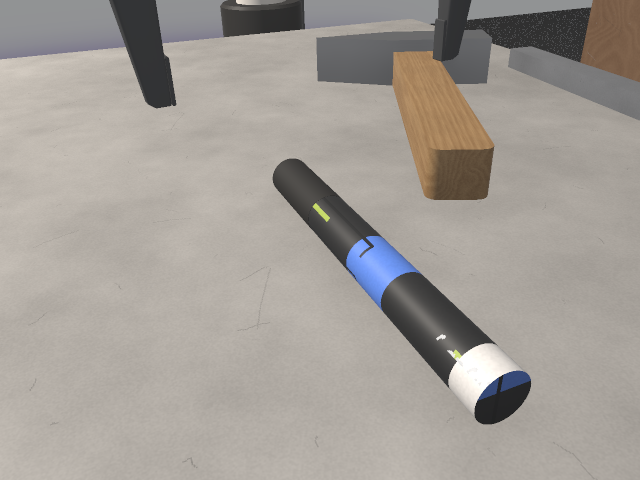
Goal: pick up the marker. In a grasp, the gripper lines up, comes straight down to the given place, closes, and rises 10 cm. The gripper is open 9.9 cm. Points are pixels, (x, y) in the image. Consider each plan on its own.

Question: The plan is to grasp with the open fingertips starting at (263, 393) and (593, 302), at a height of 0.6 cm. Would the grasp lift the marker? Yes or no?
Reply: Yes

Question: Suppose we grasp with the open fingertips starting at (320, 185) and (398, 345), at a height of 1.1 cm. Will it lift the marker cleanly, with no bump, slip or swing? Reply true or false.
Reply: false

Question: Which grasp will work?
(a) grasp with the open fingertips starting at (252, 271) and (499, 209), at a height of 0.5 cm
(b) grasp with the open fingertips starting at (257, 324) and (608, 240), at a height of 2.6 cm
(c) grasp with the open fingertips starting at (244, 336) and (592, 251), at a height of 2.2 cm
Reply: (a)

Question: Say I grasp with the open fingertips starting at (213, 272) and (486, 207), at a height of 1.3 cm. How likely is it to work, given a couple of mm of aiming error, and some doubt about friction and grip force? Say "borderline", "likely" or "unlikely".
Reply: borderline

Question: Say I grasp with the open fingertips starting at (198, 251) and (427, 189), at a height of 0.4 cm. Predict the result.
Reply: A finger hits the hammer on the way in.
